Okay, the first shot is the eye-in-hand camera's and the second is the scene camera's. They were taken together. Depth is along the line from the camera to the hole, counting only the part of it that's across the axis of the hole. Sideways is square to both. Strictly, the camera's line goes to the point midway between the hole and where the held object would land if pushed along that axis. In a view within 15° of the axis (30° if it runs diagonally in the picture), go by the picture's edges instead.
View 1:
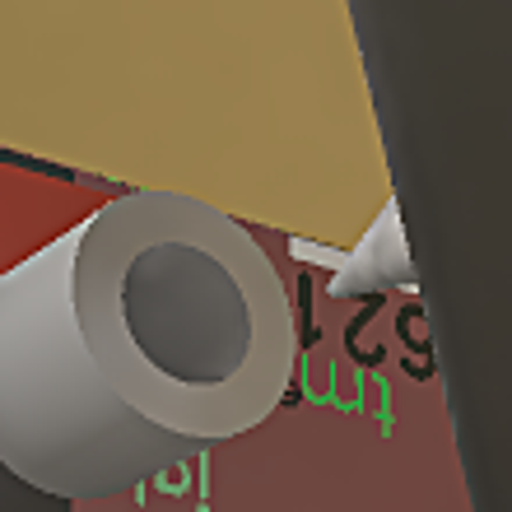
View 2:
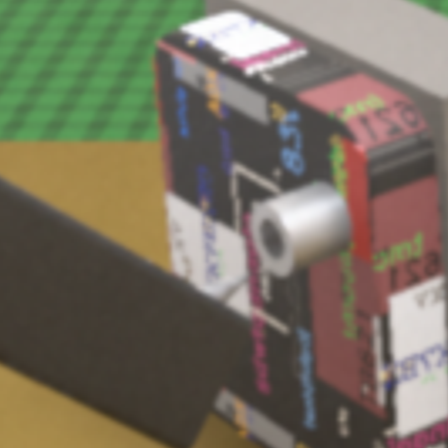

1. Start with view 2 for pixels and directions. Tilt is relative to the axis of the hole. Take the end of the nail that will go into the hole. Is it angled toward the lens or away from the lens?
Away from the lens
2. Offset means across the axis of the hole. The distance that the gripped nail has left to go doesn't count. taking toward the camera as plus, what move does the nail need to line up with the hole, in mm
+1.7 mm
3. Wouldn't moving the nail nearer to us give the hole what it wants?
Yes
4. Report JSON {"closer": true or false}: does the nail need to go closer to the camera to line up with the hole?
{"closer": true}
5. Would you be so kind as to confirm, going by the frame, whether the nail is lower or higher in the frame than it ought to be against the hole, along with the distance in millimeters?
Lower, 3.6 mm
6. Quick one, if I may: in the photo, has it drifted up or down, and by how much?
Down, 3.6 mm
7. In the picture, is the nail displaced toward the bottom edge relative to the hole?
Yes
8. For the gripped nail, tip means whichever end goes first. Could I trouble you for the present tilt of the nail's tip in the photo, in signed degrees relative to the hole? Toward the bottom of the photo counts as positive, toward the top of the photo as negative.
-7°
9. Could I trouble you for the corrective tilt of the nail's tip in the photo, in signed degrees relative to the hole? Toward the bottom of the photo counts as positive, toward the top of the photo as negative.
+7°
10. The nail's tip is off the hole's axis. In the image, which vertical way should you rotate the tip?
Down
